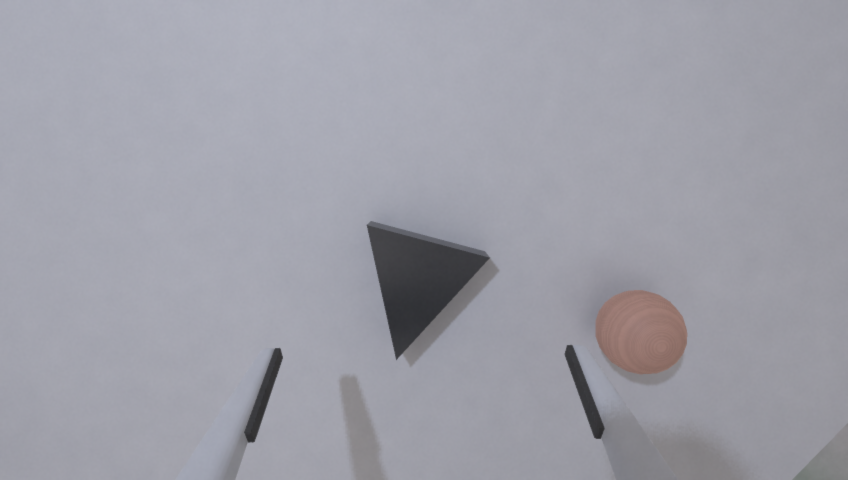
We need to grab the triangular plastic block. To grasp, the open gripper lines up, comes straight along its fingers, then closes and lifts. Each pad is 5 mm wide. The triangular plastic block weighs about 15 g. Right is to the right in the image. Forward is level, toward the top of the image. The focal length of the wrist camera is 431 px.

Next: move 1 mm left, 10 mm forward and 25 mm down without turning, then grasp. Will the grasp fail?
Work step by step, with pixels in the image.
Open fingertips: [300, 298] and [541, 296]
Their height above the table: 20 mm
Way in: clear.
Between the pads: nothing. They close 6 mm short of it.
Answer: Yes

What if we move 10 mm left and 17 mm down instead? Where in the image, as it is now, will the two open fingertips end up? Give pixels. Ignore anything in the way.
[269, 332] and [522, 330]

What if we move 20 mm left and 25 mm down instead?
[250, 324] and [490, 322]

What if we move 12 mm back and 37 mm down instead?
[312, 341] and [534, 339]

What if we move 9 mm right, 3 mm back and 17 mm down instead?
[322, 340] and [573, 337]

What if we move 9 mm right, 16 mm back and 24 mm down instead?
[328, 365] and [566, 362]

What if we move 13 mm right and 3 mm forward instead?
[322, 343] and [605, 340]

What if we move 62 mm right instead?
[478, 353] and [760, 350]
